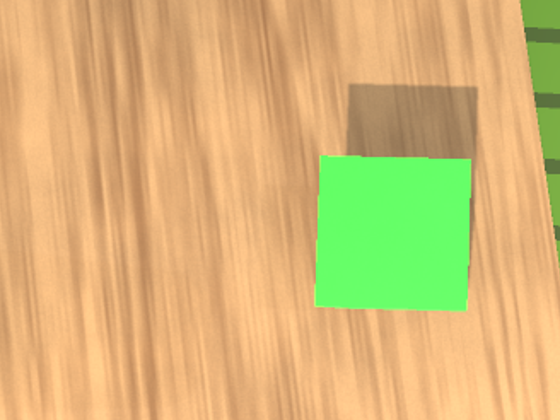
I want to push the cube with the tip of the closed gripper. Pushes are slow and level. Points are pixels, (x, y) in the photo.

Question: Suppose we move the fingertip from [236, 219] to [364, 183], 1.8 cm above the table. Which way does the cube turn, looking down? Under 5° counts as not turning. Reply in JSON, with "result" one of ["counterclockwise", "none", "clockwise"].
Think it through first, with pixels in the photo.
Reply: In the photo, it goes mostly right.
The center of mass is at [400, 241].
The push's line passes above the center of mass.
Pushing right, above the center of mass, turns it clockwise.
Answer: {"result": "clockwise"}
